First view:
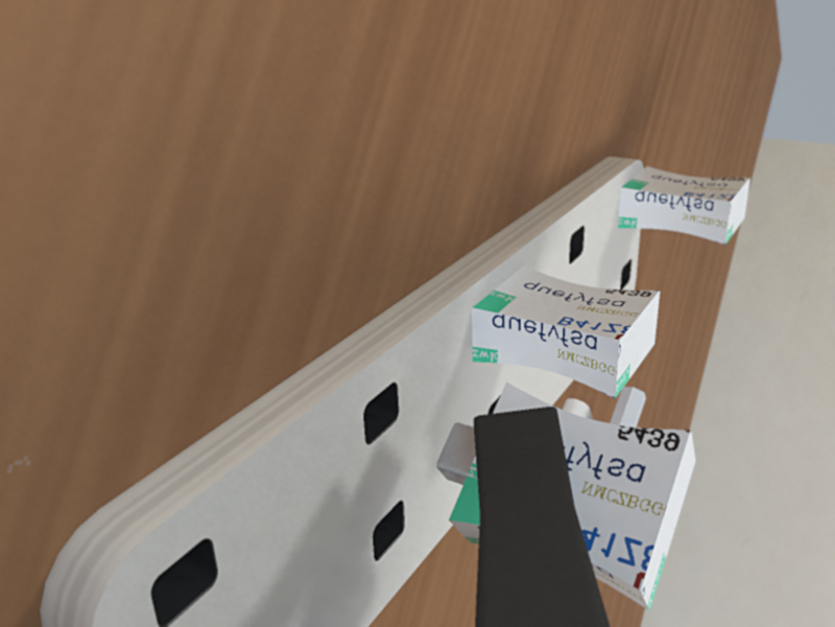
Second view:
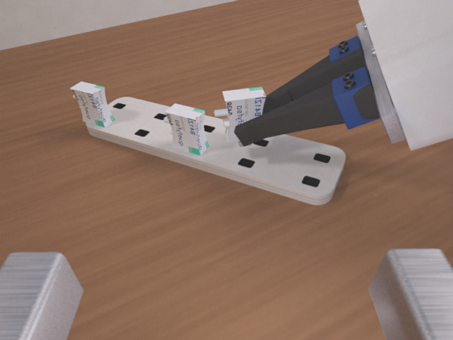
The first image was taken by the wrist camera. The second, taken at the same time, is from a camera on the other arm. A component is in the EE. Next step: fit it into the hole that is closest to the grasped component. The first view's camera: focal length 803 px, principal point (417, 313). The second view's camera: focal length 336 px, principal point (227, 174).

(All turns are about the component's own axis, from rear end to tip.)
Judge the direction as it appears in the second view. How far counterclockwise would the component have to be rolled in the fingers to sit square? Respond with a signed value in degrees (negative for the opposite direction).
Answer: -19

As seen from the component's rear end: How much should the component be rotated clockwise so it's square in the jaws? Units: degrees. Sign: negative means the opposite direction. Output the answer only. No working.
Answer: 19

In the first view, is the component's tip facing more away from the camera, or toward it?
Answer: away

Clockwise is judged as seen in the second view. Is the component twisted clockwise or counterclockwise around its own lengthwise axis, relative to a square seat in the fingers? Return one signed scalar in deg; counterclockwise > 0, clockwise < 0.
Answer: 19

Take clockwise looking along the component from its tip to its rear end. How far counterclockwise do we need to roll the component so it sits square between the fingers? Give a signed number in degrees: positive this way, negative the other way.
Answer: 19
